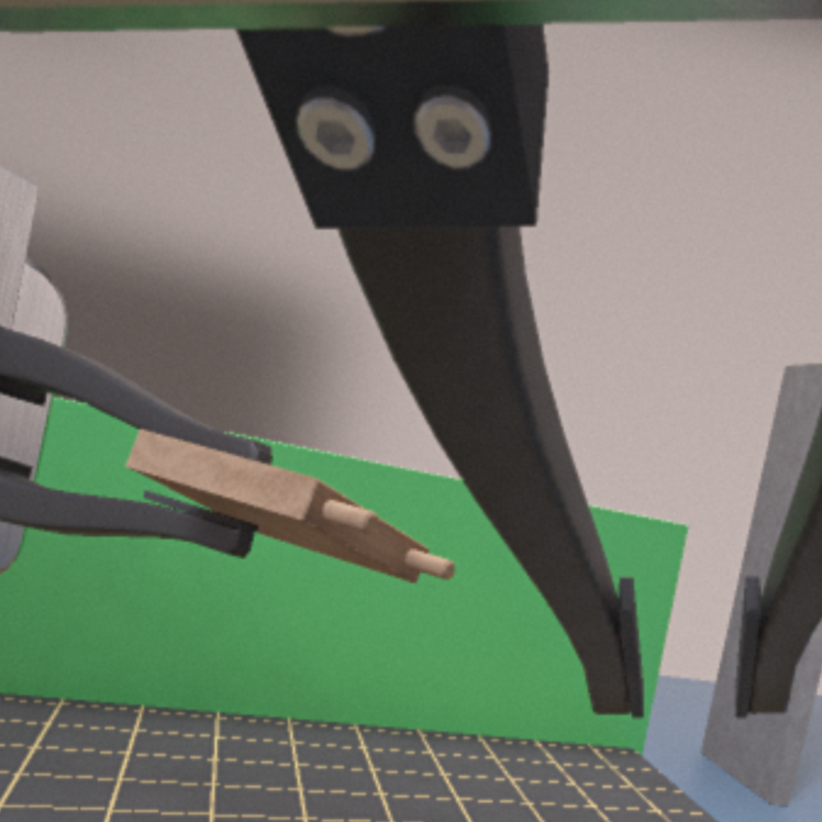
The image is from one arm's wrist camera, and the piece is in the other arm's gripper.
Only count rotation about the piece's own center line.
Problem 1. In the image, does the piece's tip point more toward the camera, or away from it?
Toward
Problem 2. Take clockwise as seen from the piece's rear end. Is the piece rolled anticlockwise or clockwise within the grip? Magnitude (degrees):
9.8 deg anticlockwise
